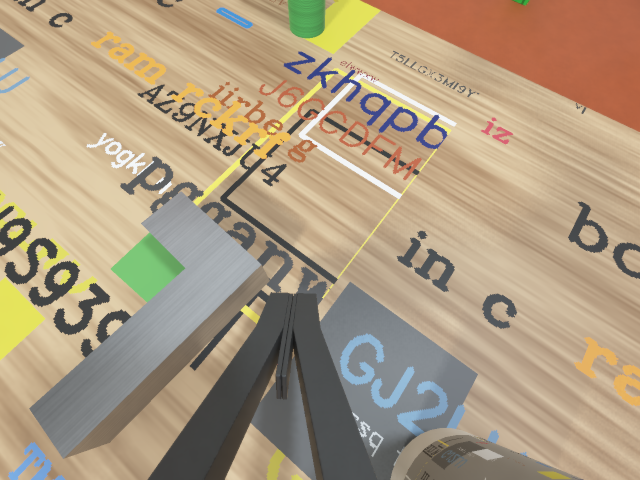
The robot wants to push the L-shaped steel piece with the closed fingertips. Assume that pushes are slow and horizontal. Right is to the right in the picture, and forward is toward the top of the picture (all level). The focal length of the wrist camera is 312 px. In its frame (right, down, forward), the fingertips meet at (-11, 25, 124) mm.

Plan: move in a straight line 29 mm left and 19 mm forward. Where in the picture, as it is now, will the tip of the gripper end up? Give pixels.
(225, 257)

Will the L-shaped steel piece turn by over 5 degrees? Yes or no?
Yes
